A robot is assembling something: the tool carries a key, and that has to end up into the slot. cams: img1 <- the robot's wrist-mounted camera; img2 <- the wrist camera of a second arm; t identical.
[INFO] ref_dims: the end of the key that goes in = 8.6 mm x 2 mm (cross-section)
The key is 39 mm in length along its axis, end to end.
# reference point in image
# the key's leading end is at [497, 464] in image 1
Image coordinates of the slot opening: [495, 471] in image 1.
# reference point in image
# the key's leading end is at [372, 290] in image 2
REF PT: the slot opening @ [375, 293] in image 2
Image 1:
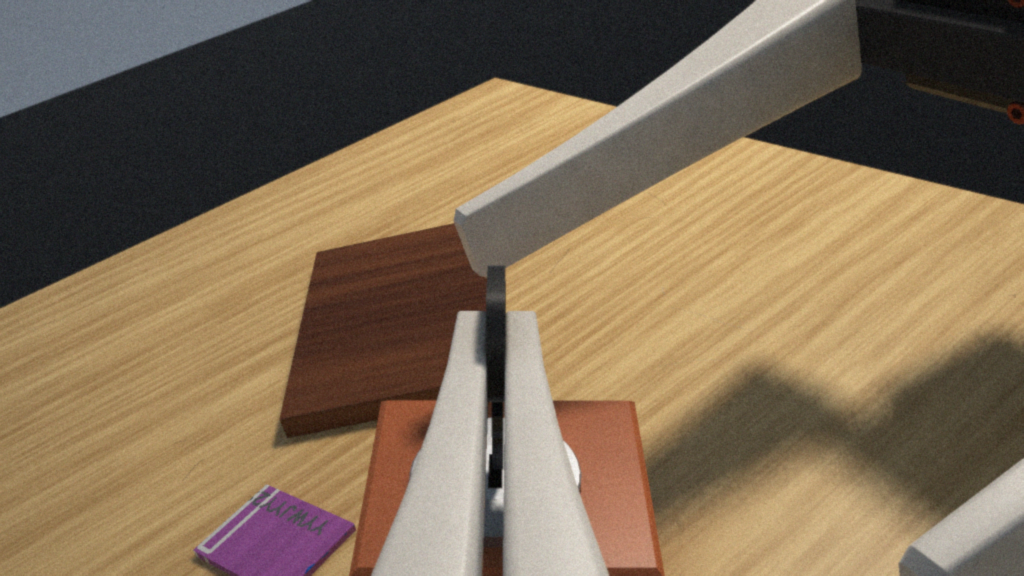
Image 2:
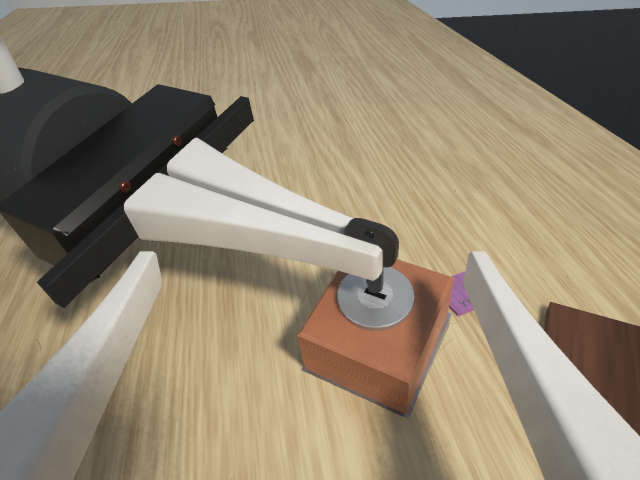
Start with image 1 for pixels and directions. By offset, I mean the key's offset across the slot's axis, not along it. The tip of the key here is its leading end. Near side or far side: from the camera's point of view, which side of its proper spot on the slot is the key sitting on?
Near side

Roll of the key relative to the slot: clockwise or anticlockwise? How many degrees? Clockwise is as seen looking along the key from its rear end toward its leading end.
0.0 degrees
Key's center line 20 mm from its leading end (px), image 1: [497, 376]
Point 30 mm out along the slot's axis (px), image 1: [493, 337]
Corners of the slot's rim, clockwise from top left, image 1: [488, 454], [502, 454], [502, 488], [487, 488]
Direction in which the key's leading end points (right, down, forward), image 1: [0.00, 0.85, 0.53]
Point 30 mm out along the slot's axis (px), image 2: [374, 246]
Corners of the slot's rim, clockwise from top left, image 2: [366, 287], [386, 295], [384, 300], [363, 292]
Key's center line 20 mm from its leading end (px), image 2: [371, 259]
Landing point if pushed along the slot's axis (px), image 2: [372, 294]
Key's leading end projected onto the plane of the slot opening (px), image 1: [498, 474]
